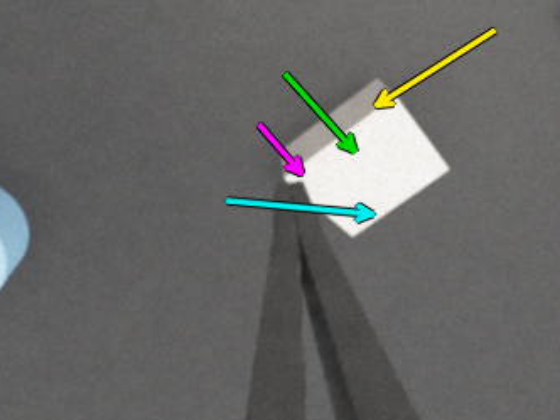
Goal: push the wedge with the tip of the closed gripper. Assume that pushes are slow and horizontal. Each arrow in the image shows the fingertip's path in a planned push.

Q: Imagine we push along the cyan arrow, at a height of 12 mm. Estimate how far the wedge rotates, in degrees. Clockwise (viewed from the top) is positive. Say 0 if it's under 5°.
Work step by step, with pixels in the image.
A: The push goes from (228, 200) to (371, 214).
In the image, it goes mostly right.
The center of mass is at (358, 155).
The push's line passes below the center of mass.
Pushing right, below the center of mass, turns it counterclockwise.
Answer: -32
